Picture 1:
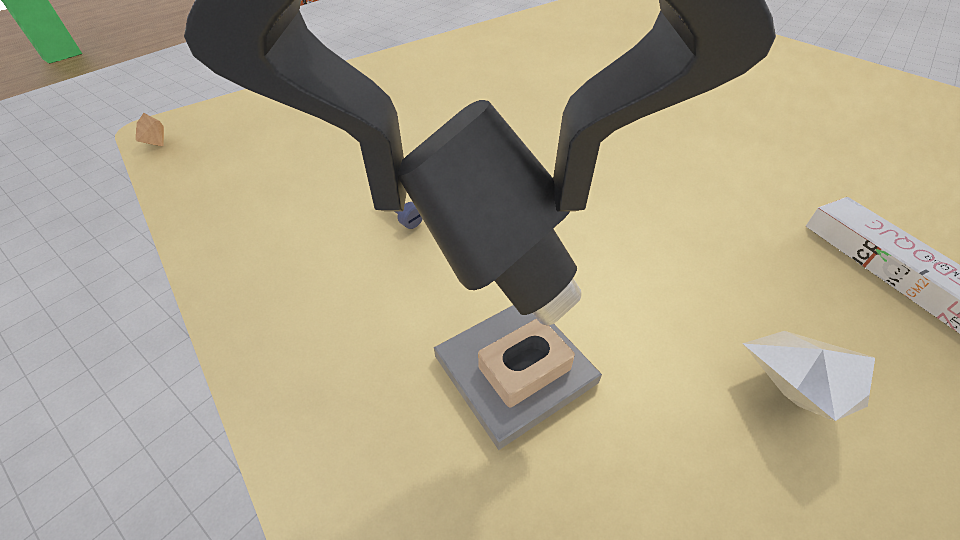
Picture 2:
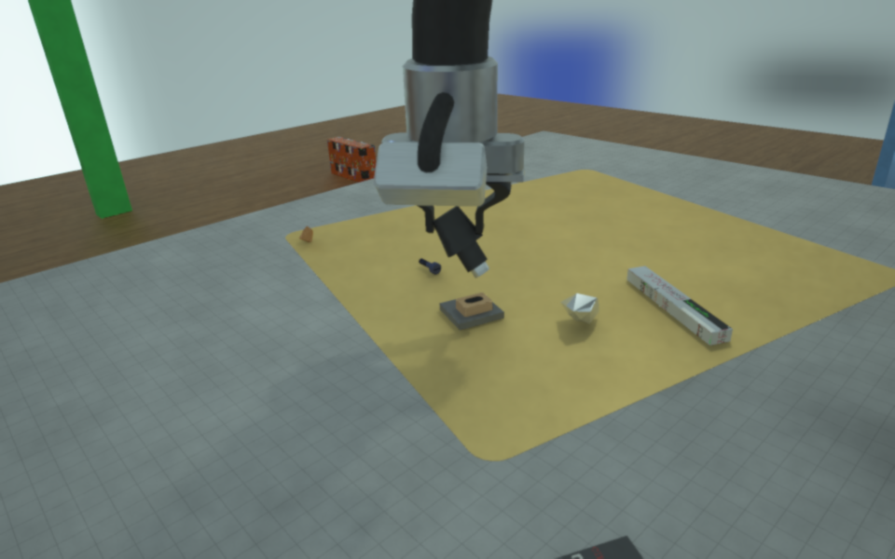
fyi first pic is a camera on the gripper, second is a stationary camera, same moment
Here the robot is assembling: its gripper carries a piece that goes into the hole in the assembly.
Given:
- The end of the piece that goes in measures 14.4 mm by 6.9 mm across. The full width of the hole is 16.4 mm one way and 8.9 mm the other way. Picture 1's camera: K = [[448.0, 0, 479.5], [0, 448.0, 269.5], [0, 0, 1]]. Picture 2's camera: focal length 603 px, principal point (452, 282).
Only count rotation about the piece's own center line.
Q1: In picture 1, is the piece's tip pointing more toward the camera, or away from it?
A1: Away
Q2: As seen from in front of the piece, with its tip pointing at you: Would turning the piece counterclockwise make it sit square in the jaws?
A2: Yes
